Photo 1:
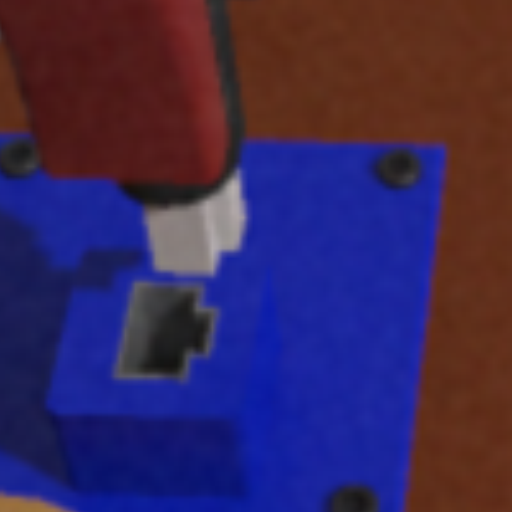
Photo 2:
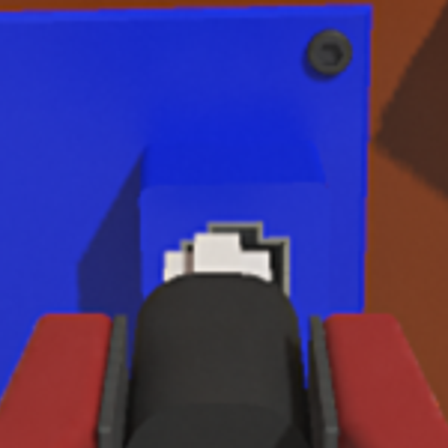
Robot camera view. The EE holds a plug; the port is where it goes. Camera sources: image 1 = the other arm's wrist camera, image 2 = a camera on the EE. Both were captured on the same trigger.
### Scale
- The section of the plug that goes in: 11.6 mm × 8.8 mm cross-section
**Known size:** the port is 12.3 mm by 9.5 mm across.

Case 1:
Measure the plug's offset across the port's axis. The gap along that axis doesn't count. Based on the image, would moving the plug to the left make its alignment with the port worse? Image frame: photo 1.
No
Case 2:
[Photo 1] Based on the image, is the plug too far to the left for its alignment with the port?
No
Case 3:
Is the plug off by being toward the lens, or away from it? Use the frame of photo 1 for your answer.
Away from the lens, 0.8 mm.
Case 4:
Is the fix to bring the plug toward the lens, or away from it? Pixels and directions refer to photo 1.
Toward the lens, 0.8 mm.
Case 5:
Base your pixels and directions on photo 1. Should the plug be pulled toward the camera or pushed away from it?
pulled
